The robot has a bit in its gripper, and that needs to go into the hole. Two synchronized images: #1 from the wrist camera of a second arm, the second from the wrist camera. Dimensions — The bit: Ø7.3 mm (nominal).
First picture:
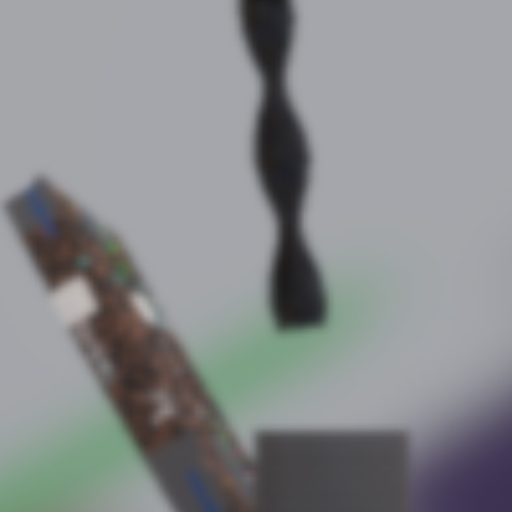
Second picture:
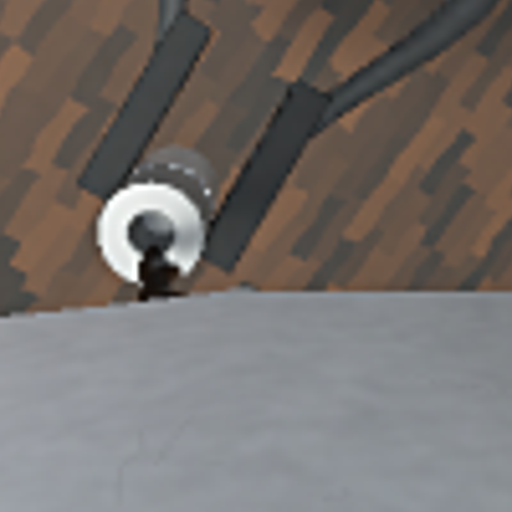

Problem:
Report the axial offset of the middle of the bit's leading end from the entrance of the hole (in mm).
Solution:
12.6
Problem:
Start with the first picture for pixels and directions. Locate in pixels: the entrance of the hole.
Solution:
(330, 430)
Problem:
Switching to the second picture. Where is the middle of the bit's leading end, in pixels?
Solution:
(159, 262)
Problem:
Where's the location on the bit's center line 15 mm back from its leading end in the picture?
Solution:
(160, 284)
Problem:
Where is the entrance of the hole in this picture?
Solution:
(150, 234)
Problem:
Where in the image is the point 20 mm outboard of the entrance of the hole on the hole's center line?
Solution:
(136, 260)
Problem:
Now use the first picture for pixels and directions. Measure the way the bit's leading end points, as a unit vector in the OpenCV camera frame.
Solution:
[0.11, 0.98, -0.15]
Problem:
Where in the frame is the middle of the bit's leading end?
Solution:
(301, 329)
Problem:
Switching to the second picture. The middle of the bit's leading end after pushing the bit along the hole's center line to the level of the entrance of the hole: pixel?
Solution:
(166, 245)
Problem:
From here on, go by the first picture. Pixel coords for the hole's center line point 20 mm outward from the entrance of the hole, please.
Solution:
(330, 270)
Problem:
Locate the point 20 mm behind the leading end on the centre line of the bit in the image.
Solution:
(283, 170)
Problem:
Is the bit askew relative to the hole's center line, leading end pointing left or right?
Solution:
Right
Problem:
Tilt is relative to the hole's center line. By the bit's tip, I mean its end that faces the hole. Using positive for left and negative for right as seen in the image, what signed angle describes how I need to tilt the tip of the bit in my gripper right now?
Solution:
6°
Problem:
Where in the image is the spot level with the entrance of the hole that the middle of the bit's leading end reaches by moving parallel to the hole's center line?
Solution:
(301, 430)
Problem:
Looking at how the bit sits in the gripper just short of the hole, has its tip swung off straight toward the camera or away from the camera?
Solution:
Its tip has swung 4° away from the camera.
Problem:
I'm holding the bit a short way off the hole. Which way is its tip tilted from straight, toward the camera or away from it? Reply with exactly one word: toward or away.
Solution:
away
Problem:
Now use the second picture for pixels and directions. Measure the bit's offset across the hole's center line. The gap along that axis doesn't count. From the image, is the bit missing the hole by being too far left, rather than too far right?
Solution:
No
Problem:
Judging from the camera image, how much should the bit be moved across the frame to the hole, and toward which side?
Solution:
2.9 mm toward the left
